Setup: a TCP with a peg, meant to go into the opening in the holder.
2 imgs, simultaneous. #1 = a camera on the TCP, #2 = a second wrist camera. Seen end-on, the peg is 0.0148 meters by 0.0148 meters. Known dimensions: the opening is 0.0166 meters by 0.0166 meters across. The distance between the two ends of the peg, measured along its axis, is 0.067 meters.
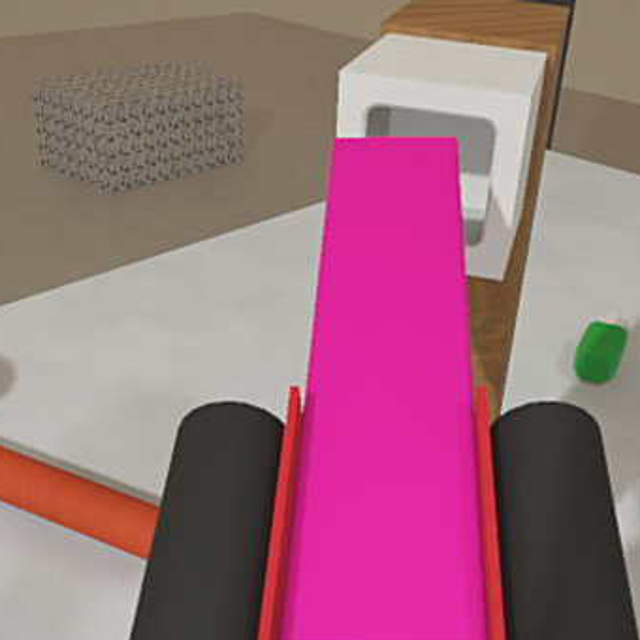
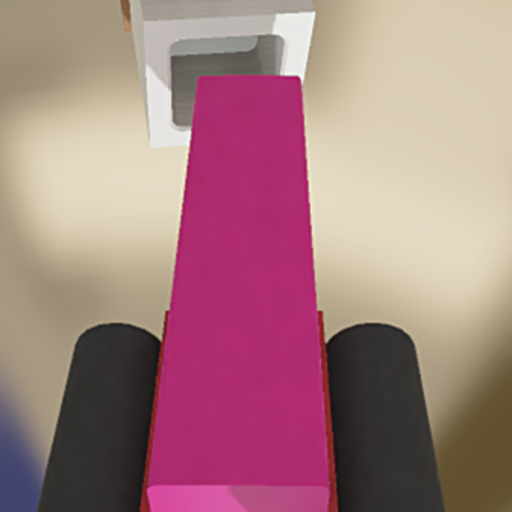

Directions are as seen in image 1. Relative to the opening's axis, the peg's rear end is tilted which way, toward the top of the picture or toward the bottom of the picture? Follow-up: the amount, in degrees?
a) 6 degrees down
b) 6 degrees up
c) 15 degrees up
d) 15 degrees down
d

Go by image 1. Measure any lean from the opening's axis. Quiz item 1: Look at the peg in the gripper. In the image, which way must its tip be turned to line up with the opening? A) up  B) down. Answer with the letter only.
B

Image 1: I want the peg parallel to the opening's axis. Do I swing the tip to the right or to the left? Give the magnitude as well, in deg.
10 degrees right

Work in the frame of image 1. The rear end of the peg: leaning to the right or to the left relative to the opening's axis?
Right

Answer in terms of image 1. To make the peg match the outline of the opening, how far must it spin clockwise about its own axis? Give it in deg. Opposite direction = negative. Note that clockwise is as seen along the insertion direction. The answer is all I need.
4

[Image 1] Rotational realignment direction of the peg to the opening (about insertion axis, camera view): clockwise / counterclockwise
clockwise
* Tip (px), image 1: [395, 192]
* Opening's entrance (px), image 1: [424, 180]
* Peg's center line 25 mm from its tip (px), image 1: [392, 325]
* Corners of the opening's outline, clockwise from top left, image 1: [366, 104], [497, 122], [479, 250], [358, 232]
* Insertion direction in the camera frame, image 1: [0.20, -0.53, 0.83]
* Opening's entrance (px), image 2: [226, 85]
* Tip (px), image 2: [249, 123]
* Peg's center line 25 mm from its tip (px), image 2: [247, 229]
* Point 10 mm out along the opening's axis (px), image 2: [237, 134]
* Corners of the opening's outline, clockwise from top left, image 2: [170, 42], [286, 35], [274, 122], [172, 130]
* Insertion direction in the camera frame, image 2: [-0.18, -0.88, 0.44]
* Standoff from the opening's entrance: 7.5 mm
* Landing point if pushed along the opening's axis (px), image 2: [241, 86]
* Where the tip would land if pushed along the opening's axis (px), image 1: [407, 174]

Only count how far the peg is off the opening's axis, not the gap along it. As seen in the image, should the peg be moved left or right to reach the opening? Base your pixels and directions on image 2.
Left

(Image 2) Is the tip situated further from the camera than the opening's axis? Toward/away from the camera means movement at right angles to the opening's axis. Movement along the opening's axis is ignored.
Yes
